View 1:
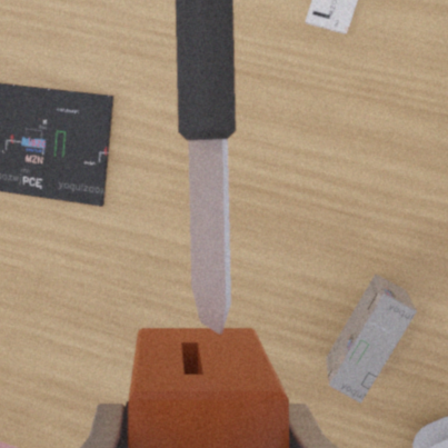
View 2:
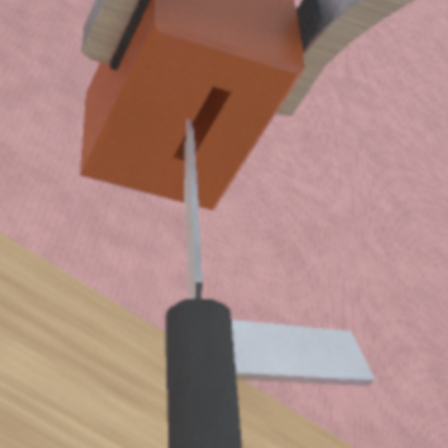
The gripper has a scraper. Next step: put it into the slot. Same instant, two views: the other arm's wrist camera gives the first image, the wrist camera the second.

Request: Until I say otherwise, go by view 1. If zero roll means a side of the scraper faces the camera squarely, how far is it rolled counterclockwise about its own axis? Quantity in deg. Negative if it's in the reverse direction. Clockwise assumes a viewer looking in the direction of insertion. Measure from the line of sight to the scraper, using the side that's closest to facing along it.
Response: 25
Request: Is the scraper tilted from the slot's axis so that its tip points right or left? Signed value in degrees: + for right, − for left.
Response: 1
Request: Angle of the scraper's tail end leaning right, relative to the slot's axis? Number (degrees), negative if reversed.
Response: -1
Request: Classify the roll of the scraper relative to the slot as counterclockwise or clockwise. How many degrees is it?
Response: counterclockwise, 21°
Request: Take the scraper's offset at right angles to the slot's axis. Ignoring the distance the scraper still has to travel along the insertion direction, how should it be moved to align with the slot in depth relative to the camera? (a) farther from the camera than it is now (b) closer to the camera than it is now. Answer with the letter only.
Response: a
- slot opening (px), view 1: (191, 357)
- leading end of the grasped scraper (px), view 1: (210, 327)
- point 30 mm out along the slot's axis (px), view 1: (191, 233)
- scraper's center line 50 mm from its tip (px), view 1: (206, 117)
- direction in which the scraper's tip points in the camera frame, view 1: [0.02, 1.00, 0.01]
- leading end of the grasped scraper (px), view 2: (187, 138)
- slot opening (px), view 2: (201, 125)
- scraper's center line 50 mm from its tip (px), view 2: (198, 341)
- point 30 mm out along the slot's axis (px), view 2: (205, 231)
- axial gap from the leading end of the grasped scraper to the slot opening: 8 mm
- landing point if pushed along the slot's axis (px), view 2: (186, 112)
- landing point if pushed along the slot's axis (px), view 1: (210, 361)
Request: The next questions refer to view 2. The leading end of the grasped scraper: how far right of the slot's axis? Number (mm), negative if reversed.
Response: -3
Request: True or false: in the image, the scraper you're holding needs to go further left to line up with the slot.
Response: False
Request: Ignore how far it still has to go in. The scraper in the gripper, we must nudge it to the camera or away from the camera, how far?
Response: Away from the camera, 4 mm.
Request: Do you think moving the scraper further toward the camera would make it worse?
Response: Yes
